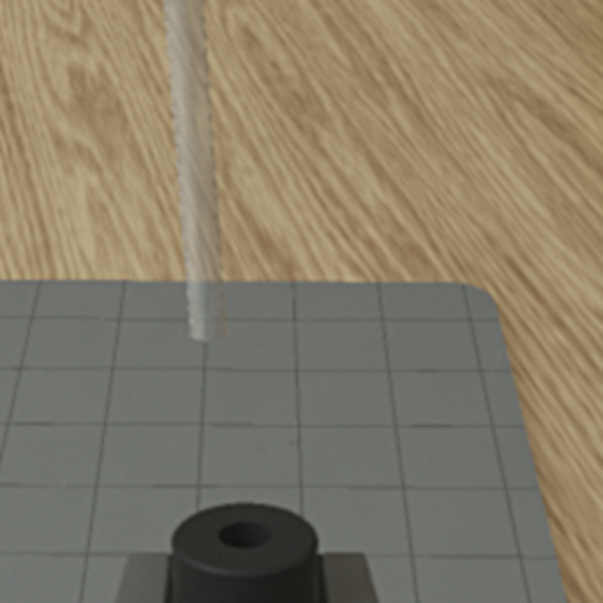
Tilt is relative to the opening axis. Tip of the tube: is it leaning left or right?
Right.
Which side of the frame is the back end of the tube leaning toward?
Left
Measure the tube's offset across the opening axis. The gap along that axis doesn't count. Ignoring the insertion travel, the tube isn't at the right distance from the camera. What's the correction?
Bring it closer to the camera.
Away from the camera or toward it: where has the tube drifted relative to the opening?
Away from it
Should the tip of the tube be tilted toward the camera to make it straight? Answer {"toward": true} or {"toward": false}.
{"toward": false}
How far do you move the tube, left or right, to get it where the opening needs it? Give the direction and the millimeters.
3.4 mm right
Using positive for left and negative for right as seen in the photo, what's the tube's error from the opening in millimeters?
+3.4 mm
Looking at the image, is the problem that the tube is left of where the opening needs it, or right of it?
It's left of it.
